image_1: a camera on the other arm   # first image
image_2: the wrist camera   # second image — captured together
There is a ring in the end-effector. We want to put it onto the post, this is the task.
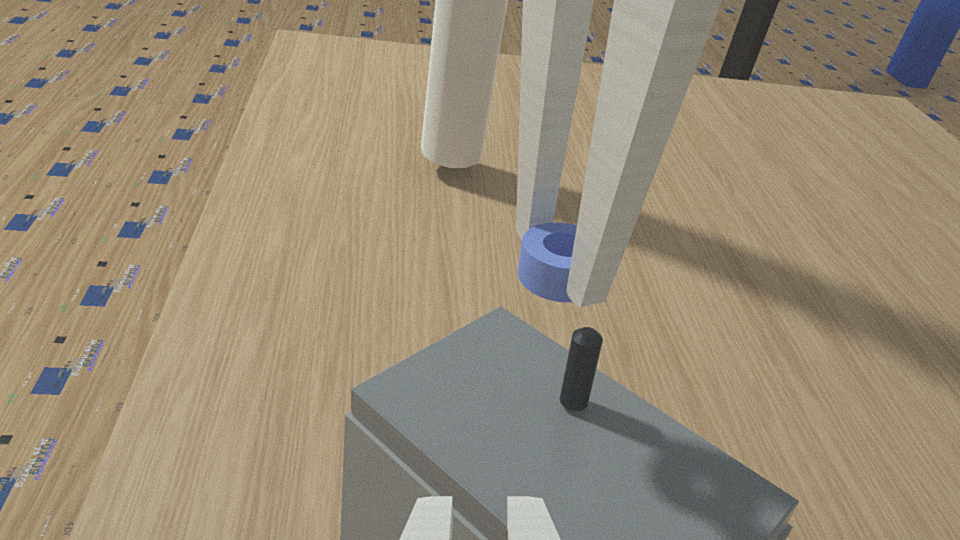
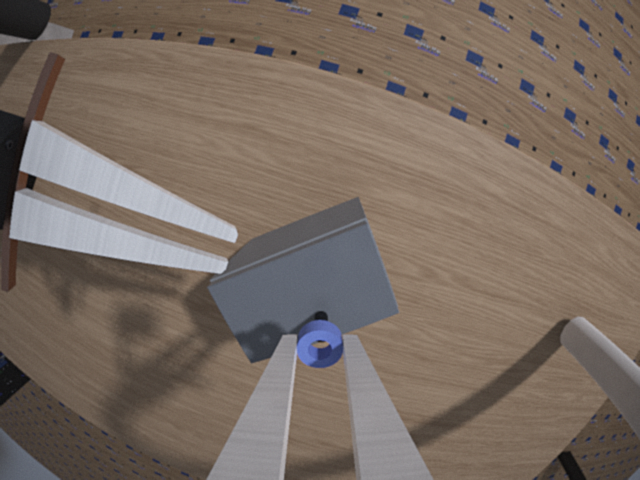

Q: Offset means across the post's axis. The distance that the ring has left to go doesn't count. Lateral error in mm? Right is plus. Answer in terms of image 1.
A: -10.2 mm
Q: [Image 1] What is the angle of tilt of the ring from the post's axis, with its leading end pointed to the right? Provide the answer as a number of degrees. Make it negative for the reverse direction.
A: 0
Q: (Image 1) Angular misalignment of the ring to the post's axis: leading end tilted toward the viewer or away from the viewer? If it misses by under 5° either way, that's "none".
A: none
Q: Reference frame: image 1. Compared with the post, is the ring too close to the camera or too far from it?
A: Too close
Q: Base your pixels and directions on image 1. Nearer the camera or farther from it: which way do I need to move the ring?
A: Farther from it.
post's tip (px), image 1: (588, 332)
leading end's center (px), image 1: (559, 278)
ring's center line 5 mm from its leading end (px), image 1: (562, 261)
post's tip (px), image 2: (321, 338)
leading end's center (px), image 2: (319, 338)
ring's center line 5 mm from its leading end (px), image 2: (319, 344)
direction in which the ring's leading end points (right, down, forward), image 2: [0.00, -0.24, 0.97]
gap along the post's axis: 21.4 mm
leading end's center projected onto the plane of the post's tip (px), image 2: (319, 318)
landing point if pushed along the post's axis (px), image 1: (547, 343)
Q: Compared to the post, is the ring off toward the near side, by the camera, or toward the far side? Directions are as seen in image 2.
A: Toward the near side, 13.1 mm.
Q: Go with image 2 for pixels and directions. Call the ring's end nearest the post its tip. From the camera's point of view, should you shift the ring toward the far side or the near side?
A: The far side
